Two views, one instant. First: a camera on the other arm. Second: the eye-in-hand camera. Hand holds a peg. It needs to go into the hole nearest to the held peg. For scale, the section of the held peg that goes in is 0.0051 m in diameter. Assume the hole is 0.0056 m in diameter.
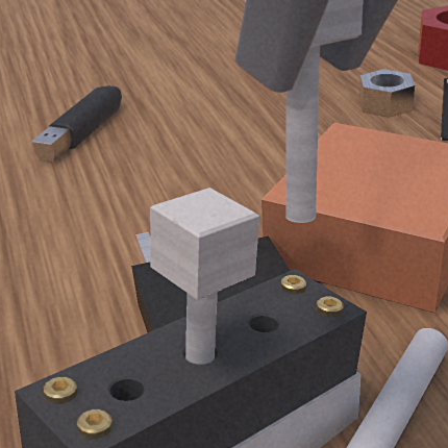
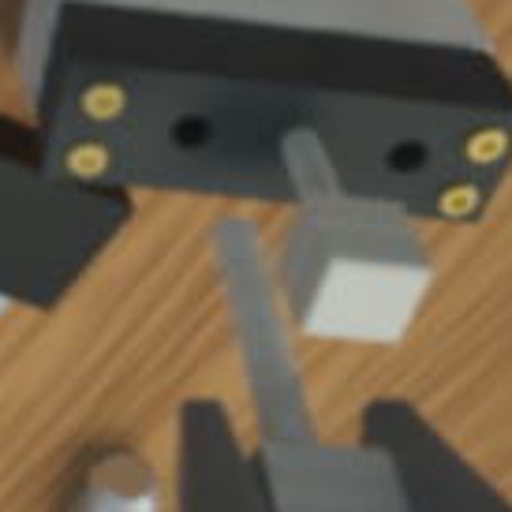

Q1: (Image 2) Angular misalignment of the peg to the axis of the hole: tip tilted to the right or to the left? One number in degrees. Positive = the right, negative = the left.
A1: 1
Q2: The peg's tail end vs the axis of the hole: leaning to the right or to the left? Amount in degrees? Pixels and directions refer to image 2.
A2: left, 1°
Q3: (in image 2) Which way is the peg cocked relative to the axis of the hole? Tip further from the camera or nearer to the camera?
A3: nearer
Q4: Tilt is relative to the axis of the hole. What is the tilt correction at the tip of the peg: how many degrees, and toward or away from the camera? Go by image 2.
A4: 5° away from the camera
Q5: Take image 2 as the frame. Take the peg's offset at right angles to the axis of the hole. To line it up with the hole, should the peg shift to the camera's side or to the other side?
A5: the other side
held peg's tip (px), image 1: (300, 216)
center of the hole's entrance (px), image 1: (263, 322)
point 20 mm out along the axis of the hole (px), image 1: (271, 230)
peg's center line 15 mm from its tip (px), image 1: (301, 131)
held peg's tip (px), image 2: (233, 231)
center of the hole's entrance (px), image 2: (191, 133)
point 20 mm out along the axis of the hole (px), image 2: (220, 237)
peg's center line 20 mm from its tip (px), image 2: (274, 385)
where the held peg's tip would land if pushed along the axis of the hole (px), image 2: (194, 100)
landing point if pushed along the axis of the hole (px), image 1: (288, 334)
